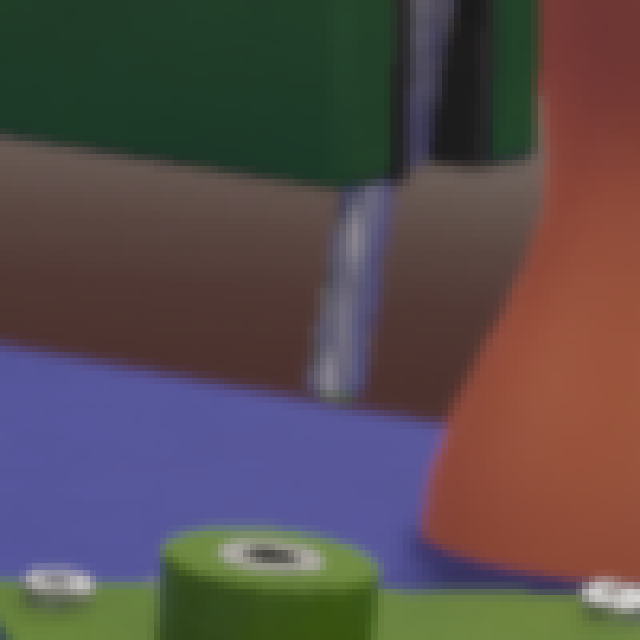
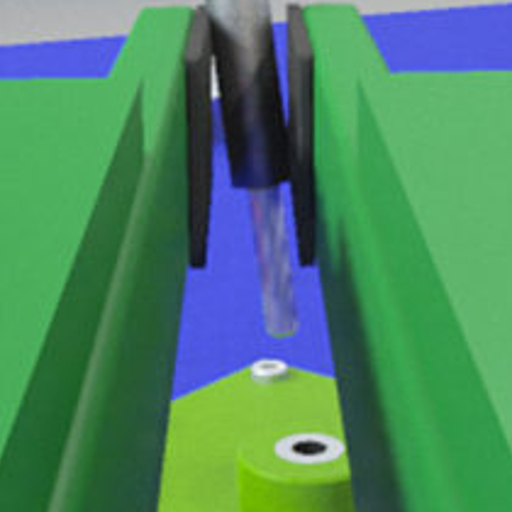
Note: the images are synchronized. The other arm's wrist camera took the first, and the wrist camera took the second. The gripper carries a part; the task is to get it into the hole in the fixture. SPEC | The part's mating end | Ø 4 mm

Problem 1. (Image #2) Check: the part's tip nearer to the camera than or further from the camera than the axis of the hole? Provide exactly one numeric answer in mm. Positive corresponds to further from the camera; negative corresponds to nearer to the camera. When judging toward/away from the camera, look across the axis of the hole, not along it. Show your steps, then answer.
Image #2: tip at (283, 333), hole at (309, 448)
Image #1: tip at (333, 396), hole at (271, 556)
Let g be the gap along the axis, d the offset away from image #2's camera, and s the offset to the right in image #2
s ≈ -2.7 mm
In image #2 it looks 12.6 mm out along the axis: 0.92 g + 0.39 d = 12.6
In image #1 it looks 3.7 mm across the axis (right is positive): 0.79 d - 0.61 s = 3.7
Solving: g = 12.6 mm, d = 2.6 mm
Answer: 2.6

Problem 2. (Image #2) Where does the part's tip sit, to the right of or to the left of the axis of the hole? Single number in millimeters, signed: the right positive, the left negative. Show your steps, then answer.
Tip at (283, 333), hole at (309, 448)
Gap along the axis ≈ 12.6 mm
Pushed straight in, it lands at (285, 439)
Its miss has a component of 23.3 px to the left
Scale that way ≈ 8.57 px/mm
Offset = 23.3 / 8.57 = 2.7 mm
Answer: -2.7

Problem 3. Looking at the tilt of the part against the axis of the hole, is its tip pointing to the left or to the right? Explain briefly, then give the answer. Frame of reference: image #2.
Tip at (283, 333)
30 mm back along its center line: (248, 80)
If it were straight, that would be at (278, 78)
The difference has a component of 30.7 px to the left
At about 8.57 px/mm, that's 30.7 / 8.57 = 3.6 mm
Its tail end leans asin(3.6 / 30) = 7° that way, so its tip points to the right
Answer: right
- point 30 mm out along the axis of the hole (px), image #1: (302, 161)
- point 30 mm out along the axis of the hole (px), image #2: (304, 191)
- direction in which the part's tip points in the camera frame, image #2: [0.14, 0.99, 0.01]
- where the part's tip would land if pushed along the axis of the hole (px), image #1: (319, 559)
